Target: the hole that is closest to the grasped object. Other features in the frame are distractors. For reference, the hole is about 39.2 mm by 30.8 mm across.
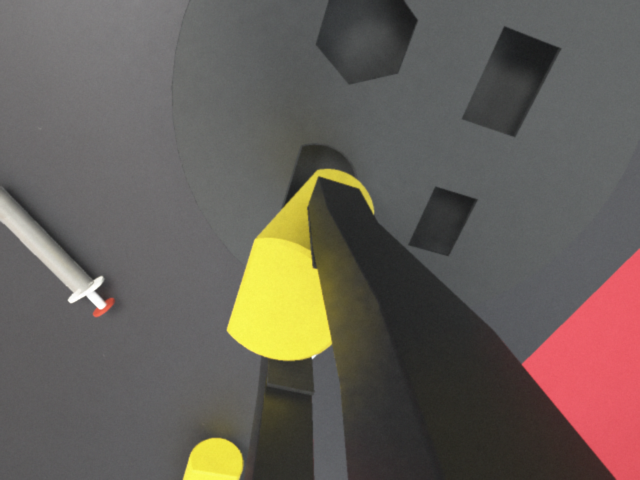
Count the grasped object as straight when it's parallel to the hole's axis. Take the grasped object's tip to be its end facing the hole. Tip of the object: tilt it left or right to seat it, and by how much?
Left by 14.0°
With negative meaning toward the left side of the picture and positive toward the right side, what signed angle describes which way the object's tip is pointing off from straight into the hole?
+14.0°
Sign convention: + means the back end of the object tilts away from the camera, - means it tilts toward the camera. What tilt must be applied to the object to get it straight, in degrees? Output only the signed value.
+6.5
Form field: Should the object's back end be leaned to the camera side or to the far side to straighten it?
The back end should be leaned 6.5° to the far side.
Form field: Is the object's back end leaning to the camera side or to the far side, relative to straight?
The back end leans 6.5° to the camera side.
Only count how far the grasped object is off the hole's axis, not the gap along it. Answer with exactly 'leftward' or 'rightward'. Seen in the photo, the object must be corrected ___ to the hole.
leftward
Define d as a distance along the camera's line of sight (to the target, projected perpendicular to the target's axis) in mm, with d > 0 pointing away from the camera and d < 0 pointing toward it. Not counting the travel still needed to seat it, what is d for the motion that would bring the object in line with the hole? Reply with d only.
-5
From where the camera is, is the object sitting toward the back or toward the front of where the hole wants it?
back
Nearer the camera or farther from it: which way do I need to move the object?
Nearer the camera.
